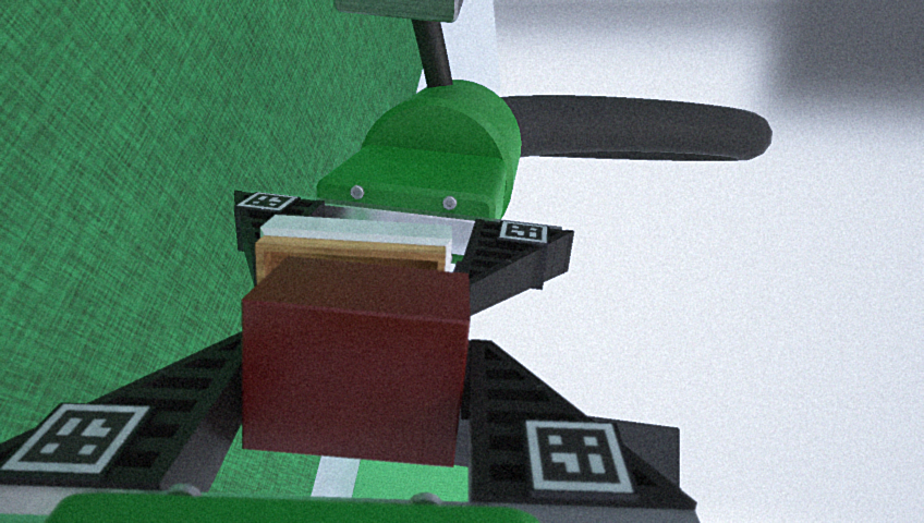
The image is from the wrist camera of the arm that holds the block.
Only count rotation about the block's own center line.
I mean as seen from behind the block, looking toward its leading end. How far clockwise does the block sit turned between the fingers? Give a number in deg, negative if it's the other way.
+4
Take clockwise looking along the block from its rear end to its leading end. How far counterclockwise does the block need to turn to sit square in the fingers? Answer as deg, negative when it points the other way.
+4
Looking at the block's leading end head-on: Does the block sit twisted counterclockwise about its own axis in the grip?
yes
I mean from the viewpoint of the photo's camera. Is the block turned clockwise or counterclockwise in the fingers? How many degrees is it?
4° clockwise
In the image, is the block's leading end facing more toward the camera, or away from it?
away
